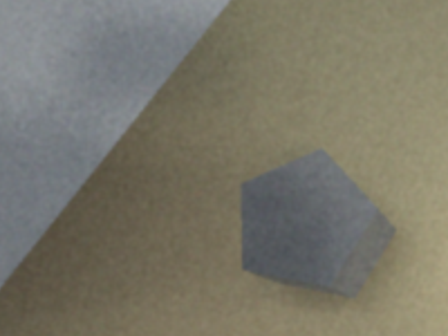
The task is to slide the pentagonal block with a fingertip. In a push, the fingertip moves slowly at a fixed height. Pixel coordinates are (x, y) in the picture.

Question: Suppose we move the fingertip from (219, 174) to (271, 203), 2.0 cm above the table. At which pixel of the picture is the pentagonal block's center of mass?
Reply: (317, 228)

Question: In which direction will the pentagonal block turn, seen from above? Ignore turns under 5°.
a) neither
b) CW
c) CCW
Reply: a
